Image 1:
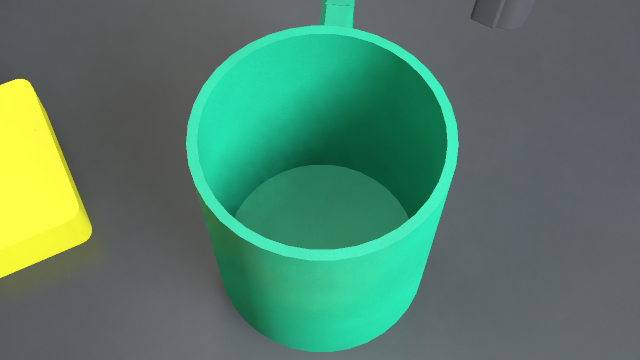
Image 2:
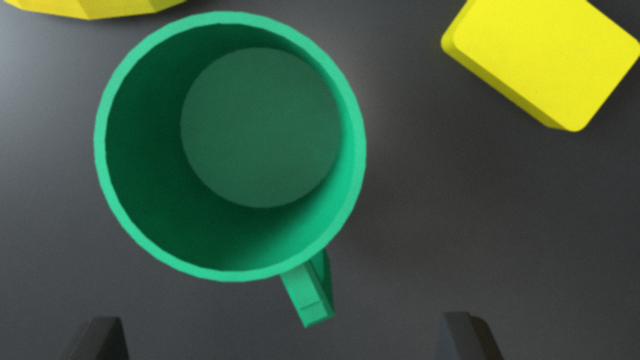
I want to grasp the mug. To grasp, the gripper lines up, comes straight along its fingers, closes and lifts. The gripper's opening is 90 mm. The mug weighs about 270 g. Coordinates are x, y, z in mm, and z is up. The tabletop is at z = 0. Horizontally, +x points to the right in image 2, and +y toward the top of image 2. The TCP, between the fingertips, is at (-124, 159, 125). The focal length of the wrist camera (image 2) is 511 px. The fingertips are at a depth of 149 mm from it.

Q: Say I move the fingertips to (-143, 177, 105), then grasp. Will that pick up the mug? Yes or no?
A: No

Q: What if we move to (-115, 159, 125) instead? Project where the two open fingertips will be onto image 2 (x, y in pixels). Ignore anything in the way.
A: (159, 345) and (468, 340)

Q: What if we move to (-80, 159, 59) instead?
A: (289, 267) and (503, 264)

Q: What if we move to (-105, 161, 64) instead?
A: (228, 269) and (449, 266)

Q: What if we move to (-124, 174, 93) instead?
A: (157, 261) and (416, 258)
